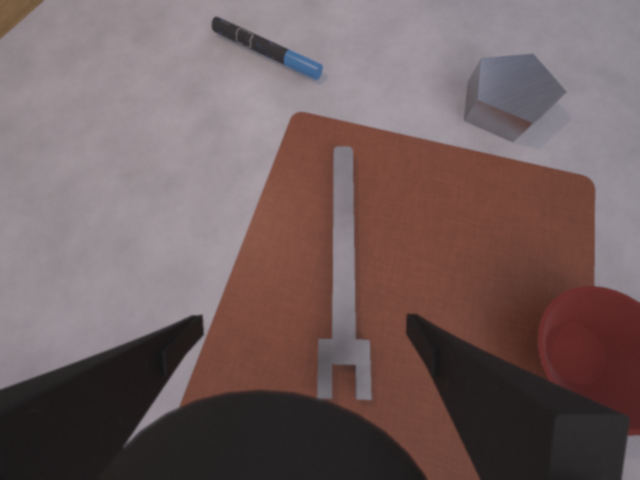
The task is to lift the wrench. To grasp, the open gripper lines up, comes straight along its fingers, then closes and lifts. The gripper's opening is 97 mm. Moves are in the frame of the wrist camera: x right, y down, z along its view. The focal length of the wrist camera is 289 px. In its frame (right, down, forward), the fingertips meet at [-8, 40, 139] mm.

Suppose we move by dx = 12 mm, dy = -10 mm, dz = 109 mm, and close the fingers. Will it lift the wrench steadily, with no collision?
Yes.
